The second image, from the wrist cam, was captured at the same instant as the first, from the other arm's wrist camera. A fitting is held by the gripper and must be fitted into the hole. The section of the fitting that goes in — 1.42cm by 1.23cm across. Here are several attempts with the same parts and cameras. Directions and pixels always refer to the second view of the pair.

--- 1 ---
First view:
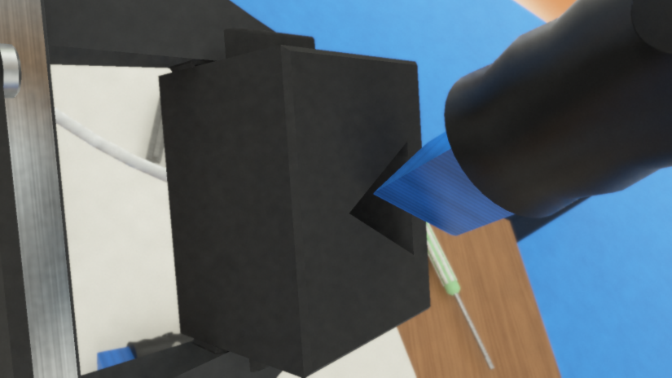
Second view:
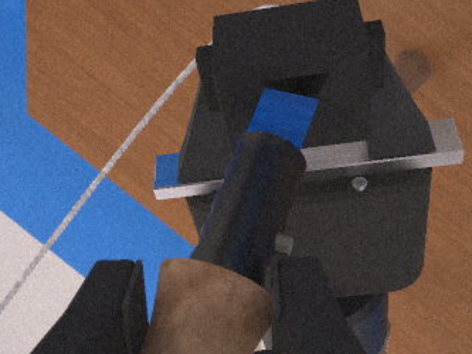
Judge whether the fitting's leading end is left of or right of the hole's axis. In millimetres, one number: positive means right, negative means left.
-1.8

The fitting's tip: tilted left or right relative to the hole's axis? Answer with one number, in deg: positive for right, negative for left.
22.0

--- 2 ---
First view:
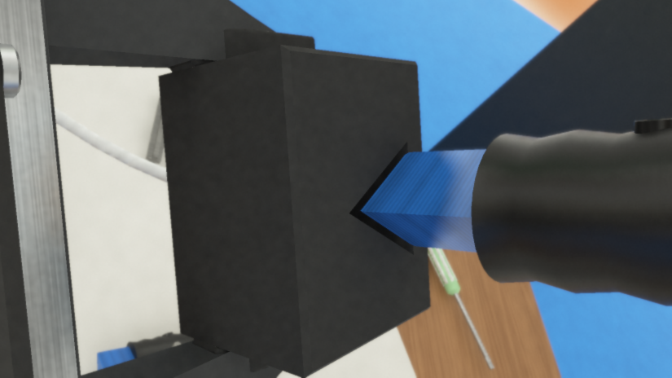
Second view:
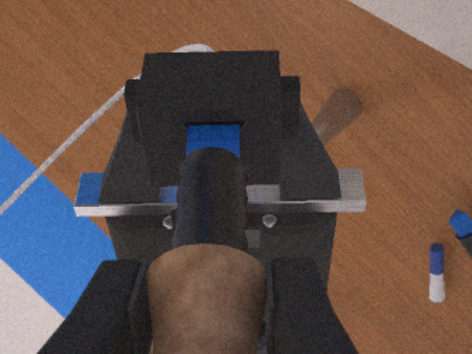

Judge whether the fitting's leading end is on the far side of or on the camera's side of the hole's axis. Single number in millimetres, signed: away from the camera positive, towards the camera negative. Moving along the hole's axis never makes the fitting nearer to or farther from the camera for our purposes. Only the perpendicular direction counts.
0.0

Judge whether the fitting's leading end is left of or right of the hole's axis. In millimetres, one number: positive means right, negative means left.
0.0

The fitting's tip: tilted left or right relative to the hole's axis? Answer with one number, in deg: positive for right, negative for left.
0.0
